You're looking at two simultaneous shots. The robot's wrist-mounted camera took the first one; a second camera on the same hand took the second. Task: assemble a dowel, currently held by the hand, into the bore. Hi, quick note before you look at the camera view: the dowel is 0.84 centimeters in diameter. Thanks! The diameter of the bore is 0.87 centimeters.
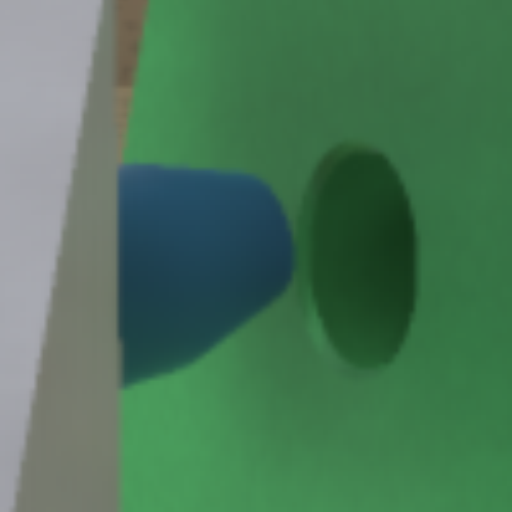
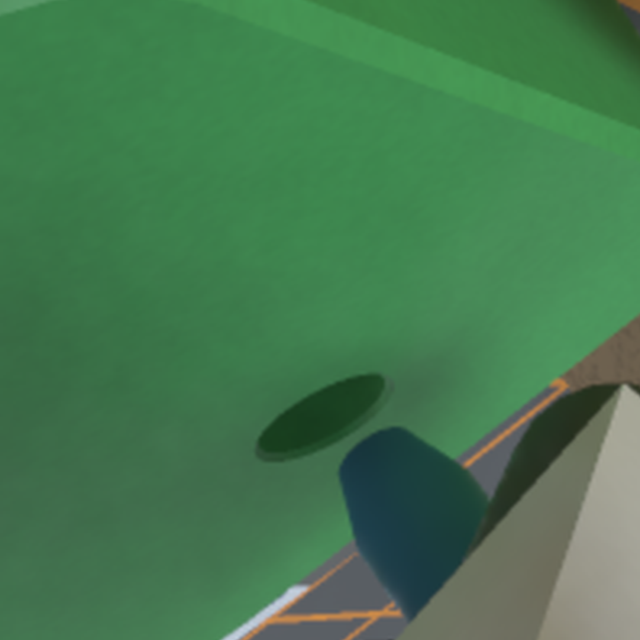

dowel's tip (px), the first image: (255, 236)
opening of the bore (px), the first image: (354, 259)
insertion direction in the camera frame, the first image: [0.86, 0.07, 0.51]
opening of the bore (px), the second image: (325, 418)
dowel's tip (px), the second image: (375, 457)
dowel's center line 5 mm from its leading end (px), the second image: (415, 512)
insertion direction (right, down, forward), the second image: [-0.53, -0.79, 0.32]
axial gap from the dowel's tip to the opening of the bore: 3 mm
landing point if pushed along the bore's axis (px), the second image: (354, 419)
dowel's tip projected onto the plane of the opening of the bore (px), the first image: (316, 235)
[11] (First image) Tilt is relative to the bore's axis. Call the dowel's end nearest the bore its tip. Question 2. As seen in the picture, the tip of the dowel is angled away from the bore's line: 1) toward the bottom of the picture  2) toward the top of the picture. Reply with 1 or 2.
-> 2
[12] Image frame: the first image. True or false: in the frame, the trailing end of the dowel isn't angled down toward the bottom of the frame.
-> False
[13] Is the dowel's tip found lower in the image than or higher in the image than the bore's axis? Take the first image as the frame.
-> higher
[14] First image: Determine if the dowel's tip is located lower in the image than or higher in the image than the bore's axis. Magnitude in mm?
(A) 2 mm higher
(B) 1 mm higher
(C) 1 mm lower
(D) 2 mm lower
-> B
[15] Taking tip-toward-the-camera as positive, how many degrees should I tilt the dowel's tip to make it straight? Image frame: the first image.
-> 4 degrees
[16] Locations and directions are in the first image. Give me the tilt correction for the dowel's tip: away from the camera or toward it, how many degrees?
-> Toward the camera, 4°
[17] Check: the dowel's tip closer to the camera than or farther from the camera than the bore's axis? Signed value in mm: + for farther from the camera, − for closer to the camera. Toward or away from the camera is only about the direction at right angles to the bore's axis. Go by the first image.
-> 3
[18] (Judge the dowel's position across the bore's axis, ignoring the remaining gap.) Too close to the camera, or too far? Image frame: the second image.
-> Too far.
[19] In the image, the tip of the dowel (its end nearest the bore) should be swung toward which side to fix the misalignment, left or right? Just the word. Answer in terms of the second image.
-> right
